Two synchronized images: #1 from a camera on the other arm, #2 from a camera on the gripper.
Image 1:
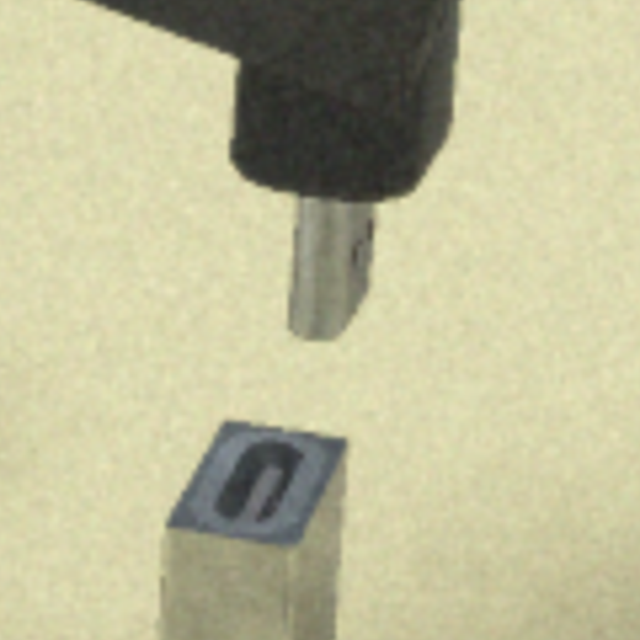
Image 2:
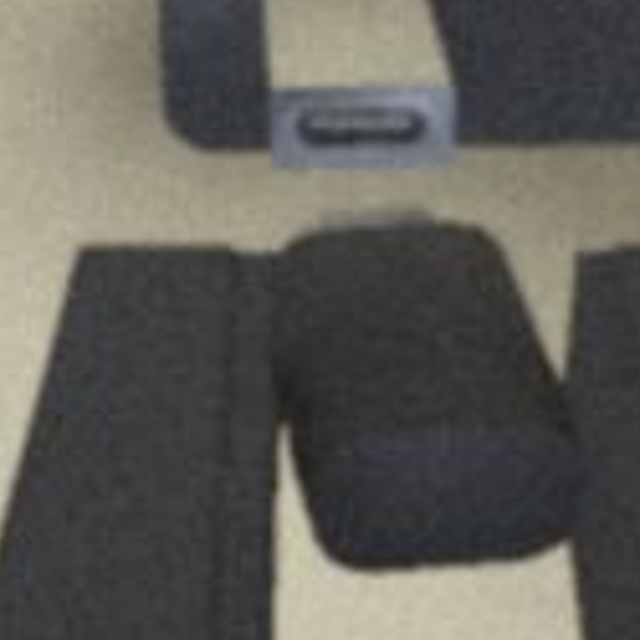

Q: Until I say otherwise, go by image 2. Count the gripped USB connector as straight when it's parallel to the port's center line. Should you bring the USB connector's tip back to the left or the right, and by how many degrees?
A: The right, 4°
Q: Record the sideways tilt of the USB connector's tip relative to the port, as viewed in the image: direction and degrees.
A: Left, 4°
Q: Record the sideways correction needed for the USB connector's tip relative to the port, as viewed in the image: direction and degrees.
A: Right, 4°
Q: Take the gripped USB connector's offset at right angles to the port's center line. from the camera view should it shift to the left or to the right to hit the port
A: to the right
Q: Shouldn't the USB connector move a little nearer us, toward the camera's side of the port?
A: Yes
